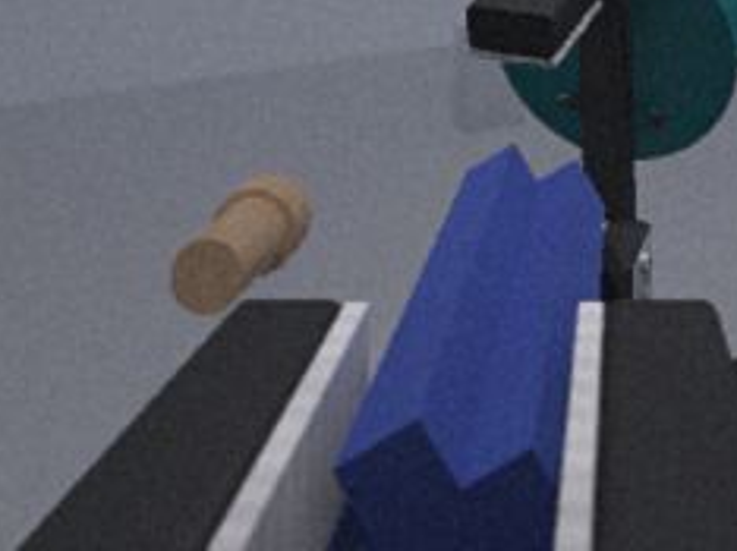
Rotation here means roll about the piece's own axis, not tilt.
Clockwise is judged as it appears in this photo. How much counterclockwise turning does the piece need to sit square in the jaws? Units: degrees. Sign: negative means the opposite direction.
-31
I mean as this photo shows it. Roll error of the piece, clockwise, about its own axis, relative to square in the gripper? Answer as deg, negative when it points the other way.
-31
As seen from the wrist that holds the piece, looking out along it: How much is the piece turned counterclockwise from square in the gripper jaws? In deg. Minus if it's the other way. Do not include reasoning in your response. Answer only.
31
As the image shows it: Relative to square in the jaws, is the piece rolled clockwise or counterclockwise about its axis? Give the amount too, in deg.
Counterclockwise, 31 degrees
